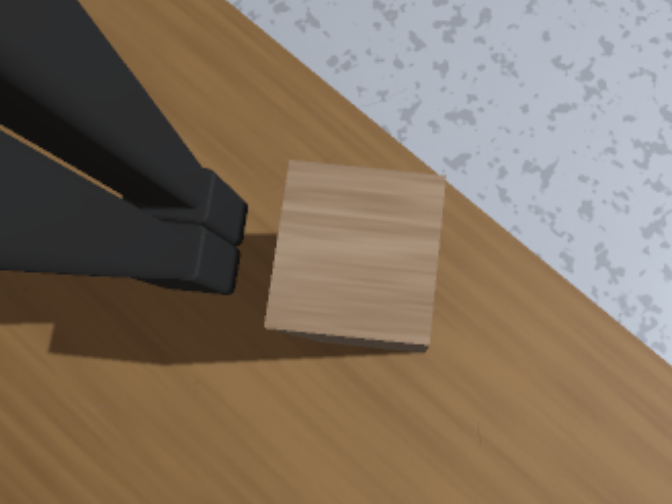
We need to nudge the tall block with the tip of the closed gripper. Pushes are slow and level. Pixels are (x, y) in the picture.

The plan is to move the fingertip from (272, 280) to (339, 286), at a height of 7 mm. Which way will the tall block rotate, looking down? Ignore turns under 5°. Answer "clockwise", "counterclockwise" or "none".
none
